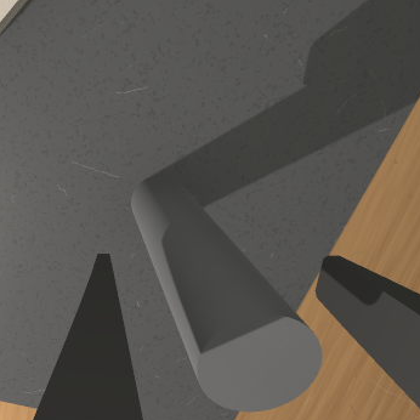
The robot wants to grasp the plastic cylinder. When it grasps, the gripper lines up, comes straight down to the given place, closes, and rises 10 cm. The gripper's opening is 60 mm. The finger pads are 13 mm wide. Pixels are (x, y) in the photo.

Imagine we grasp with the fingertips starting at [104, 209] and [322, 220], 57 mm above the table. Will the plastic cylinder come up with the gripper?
No
